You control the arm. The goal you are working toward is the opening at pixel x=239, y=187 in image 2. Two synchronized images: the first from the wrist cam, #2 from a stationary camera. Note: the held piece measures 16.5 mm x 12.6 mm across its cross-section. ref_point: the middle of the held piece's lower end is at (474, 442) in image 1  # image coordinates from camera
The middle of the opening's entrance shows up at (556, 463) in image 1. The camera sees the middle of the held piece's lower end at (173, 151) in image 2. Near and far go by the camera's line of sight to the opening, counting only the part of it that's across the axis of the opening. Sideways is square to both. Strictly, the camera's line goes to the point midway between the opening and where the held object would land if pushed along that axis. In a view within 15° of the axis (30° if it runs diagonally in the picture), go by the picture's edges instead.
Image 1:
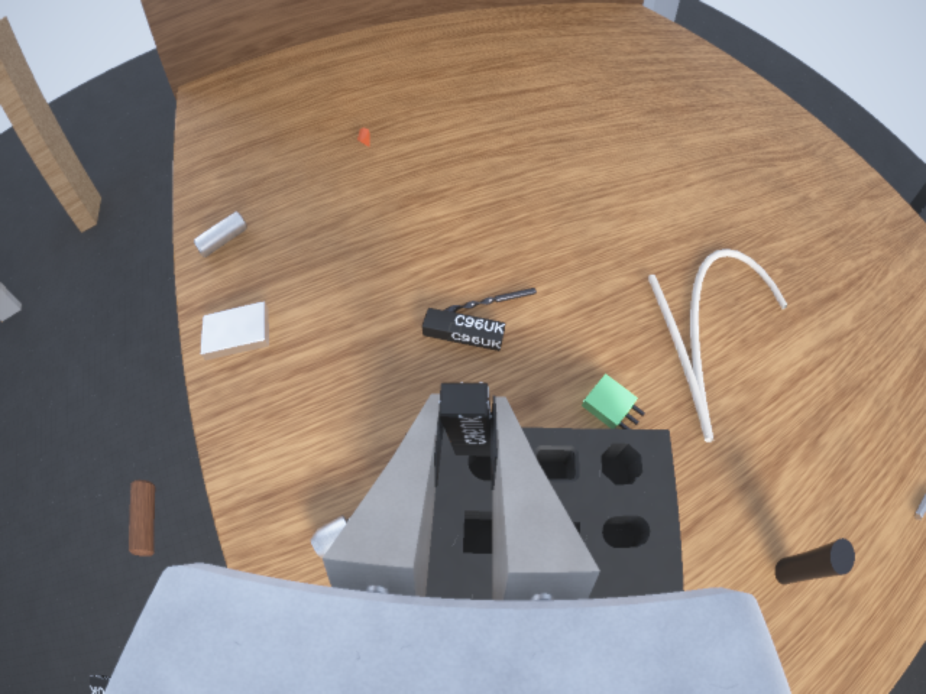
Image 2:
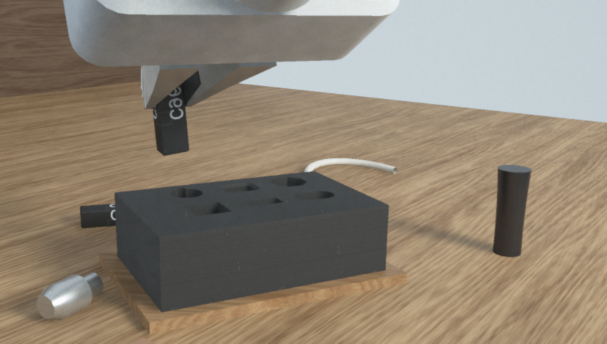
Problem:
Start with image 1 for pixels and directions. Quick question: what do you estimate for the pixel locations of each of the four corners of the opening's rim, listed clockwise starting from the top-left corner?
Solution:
(537, 448), (575, 449), (576, 478), (537, 478)

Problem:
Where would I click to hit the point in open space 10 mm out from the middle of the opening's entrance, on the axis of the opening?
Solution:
(560, 457)

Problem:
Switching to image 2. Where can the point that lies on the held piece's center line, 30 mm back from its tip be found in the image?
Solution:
(168, 102)

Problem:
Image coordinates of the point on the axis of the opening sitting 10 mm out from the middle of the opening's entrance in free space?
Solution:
(239, 171)

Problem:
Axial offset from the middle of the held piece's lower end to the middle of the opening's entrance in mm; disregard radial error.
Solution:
26.7 mm

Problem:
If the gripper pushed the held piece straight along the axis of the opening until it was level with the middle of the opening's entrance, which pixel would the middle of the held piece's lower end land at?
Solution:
(174, 194)

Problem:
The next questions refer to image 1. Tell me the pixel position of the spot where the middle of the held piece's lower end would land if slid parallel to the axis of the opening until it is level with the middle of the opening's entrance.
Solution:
(472, 460)

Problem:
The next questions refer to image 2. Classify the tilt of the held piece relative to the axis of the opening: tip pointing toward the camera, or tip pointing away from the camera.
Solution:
Away

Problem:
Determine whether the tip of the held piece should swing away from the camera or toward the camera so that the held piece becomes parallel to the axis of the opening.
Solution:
Toward

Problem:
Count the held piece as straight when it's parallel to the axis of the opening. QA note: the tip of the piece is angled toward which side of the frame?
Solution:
Right

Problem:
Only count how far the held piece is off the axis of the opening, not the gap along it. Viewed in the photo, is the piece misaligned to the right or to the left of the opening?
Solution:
Left

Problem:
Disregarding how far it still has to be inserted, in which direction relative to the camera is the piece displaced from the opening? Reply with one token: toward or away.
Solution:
toward

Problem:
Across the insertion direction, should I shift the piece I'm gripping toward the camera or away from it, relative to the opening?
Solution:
I should shift it away from the camera.

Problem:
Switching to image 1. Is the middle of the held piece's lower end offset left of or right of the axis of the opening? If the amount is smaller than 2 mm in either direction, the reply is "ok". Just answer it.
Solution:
Left
